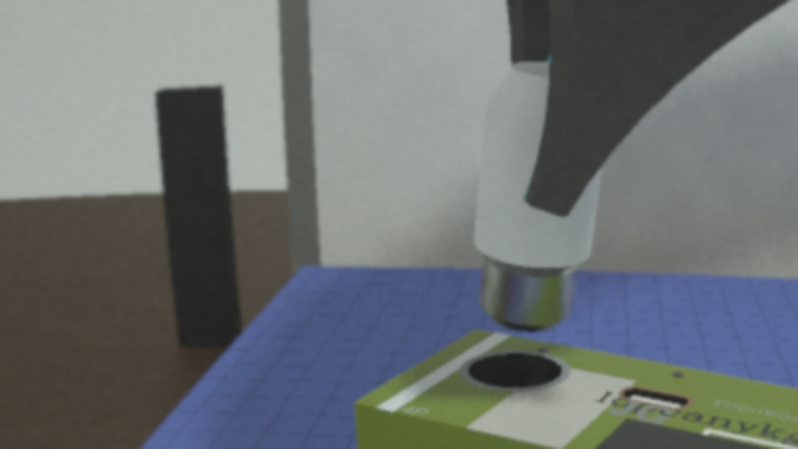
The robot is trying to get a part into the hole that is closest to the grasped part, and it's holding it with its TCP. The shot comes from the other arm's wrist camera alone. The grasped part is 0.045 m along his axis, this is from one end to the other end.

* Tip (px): x=524, y=318
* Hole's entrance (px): x=515, y=370
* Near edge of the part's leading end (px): x=524, y=331
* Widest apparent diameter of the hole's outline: 94 px
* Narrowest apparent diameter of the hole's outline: 35 px
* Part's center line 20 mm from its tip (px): x=536, y=213
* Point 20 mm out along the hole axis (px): x=515, y=264
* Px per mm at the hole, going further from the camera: 2.0
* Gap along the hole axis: 9 mm
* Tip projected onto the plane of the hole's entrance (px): x=524, y=367
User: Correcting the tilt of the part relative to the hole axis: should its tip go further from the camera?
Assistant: No
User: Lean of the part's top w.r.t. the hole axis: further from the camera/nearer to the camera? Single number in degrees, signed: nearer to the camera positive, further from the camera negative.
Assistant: +5
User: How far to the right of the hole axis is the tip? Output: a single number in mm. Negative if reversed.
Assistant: +2
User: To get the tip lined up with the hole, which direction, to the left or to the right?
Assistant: Left
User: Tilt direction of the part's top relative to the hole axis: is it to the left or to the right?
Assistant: Right
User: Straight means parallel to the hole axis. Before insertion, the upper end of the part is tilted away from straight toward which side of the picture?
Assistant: Right
